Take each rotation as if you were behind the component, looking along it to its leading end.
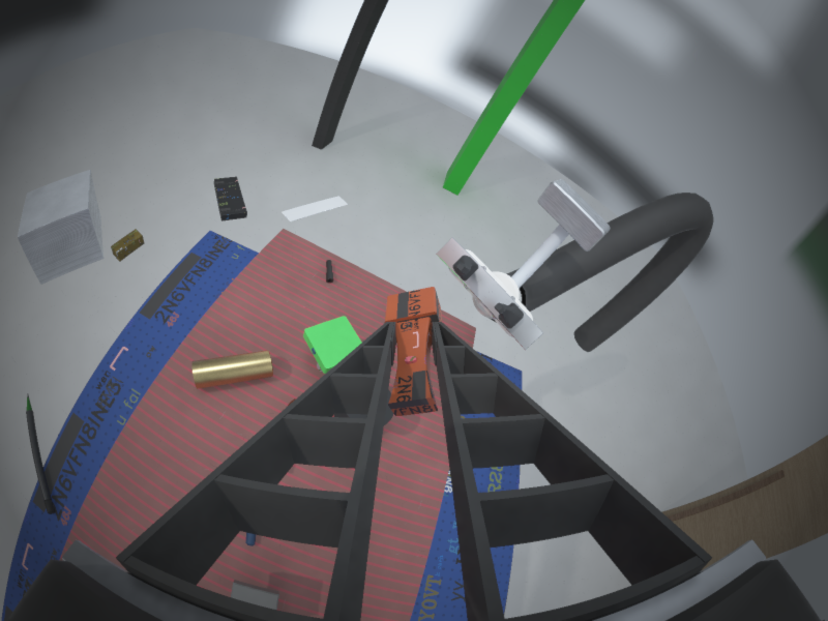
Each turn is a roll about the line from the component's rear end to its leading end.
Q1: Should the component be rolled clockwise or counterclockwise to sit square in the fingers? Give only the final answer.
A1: Clockwise
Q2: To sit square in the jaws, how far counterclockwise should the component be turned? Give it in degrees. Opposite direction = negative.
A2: -15
